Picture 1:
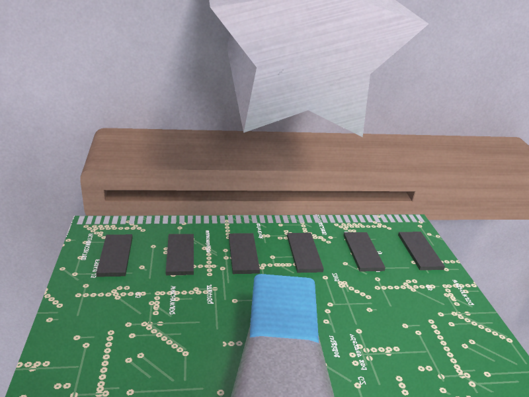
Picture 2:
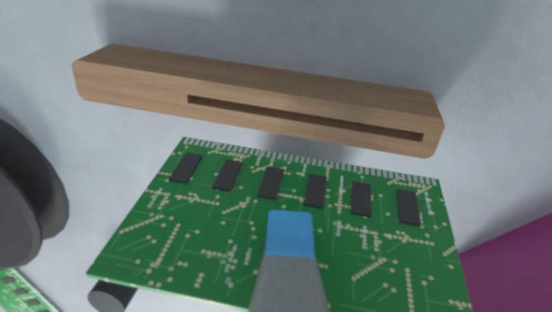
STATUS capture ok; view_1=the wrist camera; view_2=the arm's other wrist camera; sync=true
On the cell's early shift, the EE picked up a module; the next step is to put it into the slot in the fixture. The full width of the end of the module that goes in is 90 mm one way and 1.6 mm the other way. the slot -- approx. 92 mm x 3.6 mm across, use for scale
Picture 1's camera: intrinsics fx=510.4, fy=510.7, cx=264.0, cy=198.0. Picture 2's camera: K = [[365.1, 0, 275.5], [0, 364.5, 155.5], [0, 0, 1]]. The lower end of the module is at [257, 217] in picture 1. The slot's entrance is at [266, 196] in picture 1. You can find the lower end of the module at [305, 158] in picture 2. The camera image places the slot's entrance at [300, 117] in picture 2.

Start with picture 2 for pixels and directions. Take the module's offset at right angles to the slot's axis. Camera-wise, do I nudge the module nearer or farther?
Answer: nearer
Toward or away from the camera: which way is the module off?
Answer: Away from the camera
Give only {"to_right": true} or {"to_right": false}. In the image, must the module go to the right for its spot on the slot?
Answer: {"to_right": false}
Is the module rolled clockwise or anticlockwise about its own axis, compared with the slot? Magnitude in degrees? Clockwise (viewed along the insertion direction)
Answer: 0°
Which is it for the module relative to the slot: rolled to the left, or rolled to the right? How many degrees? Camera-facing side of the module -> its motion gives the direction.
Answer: 0°
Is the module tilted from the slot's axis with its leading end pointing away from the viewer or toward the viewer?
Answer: Toward
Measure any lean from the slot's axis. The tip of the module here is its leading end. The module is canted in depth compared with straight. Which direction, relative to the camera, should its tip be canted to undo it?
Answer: Away from the camera
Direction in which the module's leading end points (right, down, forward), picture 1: [-0.12, -0.50, 0.86]
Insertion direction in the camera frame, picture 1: [-0.12, -0.56, 0.82]
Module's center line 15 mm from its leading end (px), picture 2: [300, 186]
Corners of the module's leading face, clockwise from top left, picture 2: [189, 137], [432, 177], [430, 181], [189, 140]
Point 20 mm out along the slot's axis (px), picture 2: [292, 143]
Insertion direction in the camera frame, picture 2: [0.19, -0.53, 0.83]
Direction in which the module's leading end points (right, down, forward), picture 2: [0.19, -0.59, 0.79]
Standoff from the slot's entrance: 18.7 mm
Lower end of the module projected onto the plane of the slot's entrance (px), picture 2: [311, 133]
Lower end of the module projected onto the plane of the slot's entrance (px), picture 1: [250, 179]
